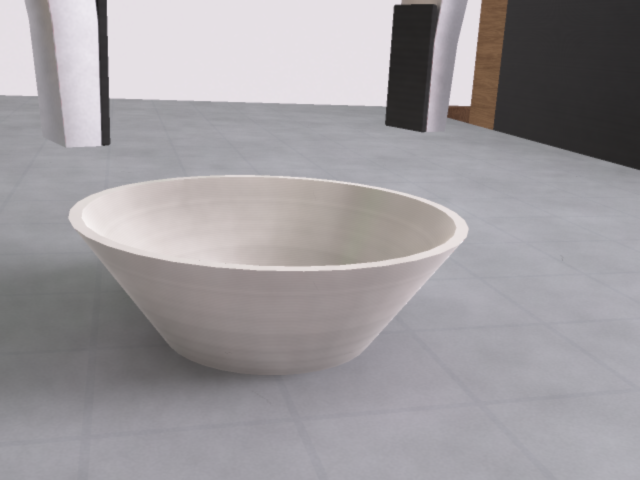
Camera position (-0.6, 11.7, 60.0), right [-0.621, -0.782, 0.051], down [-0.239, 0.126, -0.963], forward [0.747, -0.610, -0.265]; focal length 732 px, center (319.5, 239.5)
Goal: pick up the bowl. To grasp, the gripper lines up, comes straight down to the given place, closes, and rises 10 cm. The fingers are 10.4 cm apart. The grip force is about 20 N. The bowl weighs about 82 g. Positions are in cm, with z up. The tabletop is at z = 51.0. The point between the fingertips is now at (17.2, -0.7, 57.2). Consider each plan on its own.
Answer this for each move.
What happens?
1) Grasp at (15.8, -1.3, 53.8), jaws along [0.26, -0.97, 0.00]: A finger hits the bowl on the way in.
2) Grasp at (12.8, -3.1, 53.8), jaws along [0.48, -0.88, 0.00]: It slips out as the fingers close.
